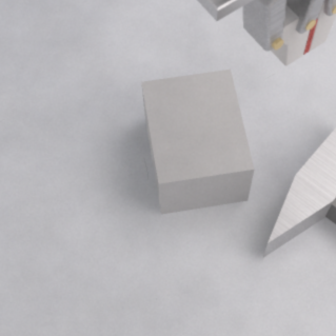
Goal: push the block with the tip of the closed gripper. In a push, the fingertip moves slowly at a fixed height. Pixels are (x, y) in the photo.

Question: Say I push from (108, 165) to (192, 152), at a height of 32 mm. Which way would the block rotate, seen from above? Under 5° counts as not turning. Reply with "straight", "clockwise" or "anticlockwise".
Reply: anticlockwise

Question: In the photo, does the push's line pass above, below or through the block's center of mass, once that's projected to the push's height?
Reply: Below it

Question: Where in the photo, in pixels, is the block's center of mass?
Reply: (195, 142)

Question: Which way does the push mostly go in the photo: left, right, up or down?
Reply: right
